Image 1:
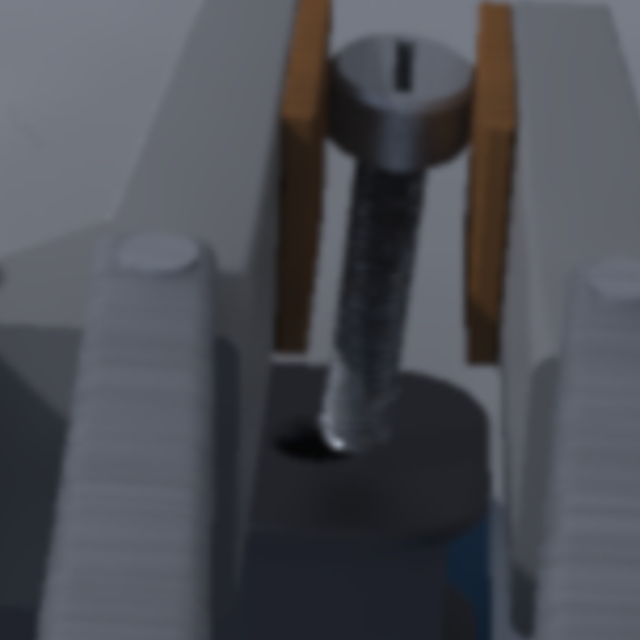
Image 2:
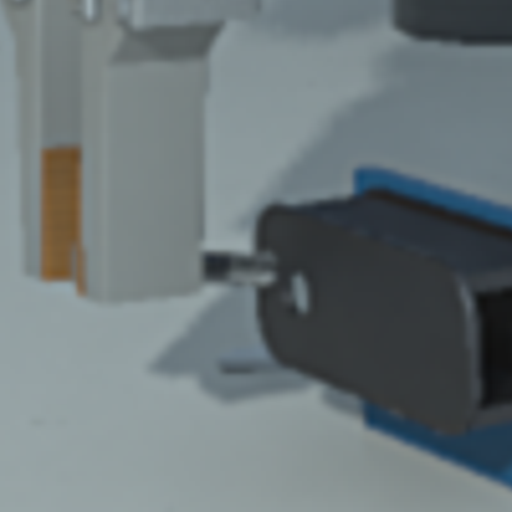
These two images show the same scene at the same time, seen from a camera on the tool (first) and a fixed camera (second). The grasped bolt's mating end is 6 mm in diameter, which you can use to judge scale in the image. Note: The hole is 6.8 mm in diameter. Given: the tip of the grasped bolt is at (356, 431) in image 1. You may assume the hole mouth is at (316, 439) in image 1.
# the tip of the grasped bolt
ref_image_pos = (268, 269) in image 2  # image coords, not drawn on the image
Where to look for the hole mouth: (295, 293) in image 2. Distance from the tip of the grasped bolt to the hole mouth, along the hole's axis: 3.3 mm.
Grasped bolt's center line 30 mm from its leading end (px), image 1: (396, 129)
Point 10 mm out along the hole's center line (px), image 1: (320, 335)
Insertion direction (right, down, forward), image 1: [-0.03, 0.92, 0.40]
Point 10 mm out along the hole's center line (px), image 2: (245, 302)
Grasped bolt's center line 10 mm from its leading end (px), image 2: (217, 267)
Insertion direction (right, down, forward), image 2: [0.87, -0.14, 0.47]
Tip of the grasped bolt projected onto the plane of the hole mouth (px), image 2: (284, 267)
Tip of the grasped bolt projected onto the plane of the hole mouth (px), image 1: (354, 465)

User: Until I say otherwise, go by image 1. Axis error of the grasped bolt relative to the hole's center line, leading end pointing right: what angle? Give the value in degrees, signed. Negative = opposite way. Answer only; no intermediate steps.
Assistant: -4

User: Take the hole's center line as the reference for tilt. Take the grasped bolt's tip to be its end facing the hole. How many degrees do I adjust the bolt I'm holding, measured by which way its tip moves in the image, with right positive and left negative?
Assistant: 4°

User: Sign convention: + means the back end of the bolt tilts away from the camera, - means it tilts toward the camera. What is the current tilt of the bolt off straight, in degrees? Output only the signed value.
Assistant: -10

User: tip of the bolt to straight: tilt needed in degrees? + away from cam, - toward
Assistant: -10°

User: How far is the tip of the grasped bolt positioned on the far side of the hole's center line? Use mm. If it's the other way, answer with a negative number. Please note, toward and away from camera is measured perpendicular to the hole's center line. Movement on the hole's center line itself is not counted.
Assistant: -4.3

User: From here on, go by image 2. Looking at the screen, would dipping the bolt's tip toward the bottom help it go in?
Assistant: No

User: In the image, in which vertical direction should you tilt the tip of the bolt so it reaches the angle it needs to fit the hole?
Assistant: Up
